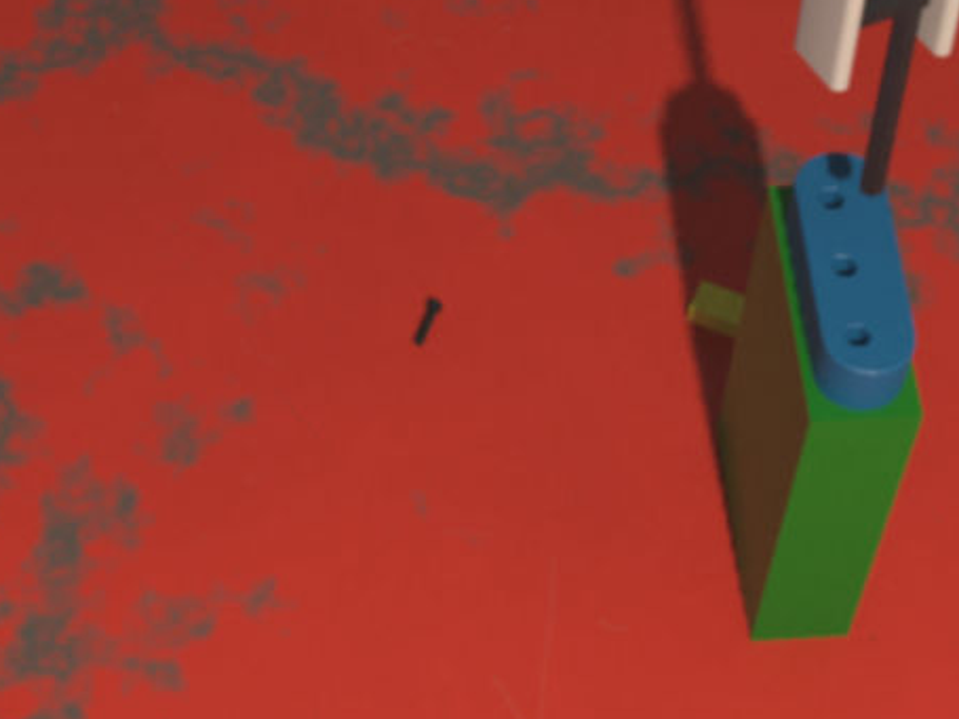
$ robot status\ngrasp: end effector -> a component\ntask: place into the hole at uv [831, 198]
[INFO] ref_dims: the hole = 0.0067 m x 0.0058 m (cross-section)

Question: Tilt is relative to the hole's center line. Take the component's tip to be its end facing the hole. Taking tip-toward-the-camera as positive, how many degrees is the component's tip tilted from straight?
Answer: 8 degrees
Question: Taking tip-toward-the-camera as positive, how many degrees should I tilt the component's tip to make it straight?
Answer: -8 degrees
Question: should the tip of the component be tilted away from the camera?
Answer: yes
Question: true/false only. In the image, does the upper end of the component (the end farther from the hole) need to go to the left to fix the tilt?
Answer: false
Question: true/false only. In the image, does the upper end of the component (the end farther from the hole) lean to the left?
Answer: true
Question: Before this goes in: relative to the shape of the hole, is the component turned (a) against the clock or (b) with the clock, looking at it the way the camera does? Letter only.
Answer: a
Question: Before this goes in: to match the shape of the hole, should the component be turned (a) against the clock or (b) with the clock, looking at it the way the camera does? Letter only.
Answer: b
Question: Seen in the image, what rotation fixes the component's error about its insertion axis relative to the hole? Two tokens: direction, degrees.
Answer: clockwise 22
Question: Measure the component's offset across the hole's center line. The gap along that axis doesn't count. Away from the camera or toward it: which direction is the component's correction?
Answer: Away from the camera.
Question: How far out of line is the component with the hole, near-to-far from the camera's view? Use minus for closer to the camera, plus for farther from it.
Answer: -12.3 mm
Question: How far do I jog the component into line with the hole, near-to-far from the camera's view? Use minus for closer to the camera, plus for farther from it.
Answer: +12.3 mm
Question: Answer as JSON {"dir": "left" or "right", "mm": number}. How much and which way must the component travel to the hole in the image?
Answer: {"dir": "left", "mm": 8.7}
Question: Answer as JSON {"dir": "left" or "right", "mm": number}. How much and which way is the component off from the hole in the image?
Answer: {"dir": "right", "mm": 8.7}
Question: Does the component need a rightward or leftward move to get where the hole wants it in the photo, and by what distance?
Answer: Leftward, 8.7 mm
